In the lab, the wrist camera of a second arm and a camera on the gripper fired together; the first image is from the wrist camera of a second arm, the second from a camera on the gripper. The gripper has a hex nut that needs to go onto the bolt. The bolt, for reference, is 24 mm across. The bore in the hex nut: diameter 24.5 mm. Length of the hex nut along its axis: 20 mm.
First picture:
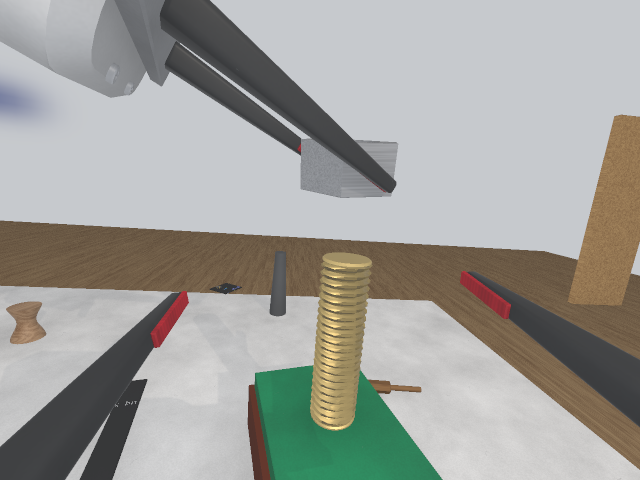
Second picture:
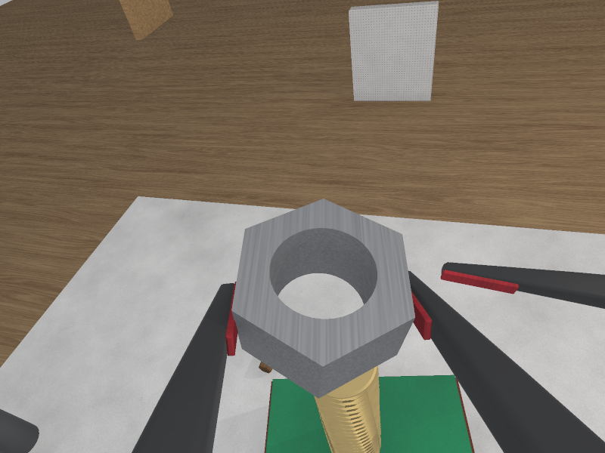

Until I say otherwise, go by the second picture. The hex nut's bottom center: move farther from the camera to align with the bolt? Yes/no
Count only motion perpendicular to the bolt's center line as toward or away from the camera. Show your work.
The second picture: bottom at (319, 311), bolt at (340, 361)
The first picture: bottom at (347, 188), bolt at (347, 257)
Let g be the gap along the axis, d the offset away from the second picture's camera, and s the offset to the right in the second picture
s ≈ -3.4 mm
In the second picture it looks 13.1 mm out along the axis: 0.44 g + 0.9 d + 0.02 s = 13.1
In the first picture it looks 31.4 mm out along the axis: 0.97 g + 0.13 d - 0.19 s = 31.4
Solving: g = 31.8 mm, d = -0.9 mm
=> yes
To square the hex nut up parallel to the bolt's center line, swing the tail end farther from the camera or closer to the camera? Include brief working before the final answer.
Bottom at (319, 311)
20 mm back along its center line: (323, 270)
If it were straight, that would be at (309, 264)
The difference has a component of 7.6 px closer to the camera
At about 3.39 px/mm, that's 7.6 / 3.39 = 2.2 mm
Its tail end leans asin(2.2 / 20) = 6° that way, so its bottom points farther from the camera
=> farther
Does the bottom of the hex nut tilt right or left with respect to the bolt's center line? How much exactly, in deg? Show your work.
Bottom at (319, 311)
20 mm back along its center line: (323, 270)
If it were straight, that would be at (309, 264)
The difference has a component of 12.4 px right
At about 4.36 px/mm, that's 12.4 / 4.36 = 2.8 mm
Its tail end leans asin(2.8 / 20) = 8° that way, so its bottom points left
=> left, 8°
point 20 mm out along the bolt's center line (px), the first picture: (351, 215)
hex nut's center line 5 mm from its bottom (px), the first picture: (348, 177)
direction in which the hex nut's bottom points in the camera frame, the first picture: [-0.04, 0.93, 0.36]
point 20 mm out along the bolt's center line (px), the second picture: (335, 329)
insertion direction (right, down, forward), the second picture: [0.15, 0.70, 0.70]
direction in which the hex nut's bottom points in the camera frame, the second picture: [-0.01, 0.64, 0.77]
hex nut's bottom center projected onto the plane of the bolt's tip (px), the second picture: (331, 366)
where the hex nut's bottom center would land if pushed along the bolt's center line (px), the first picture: (341, 256)
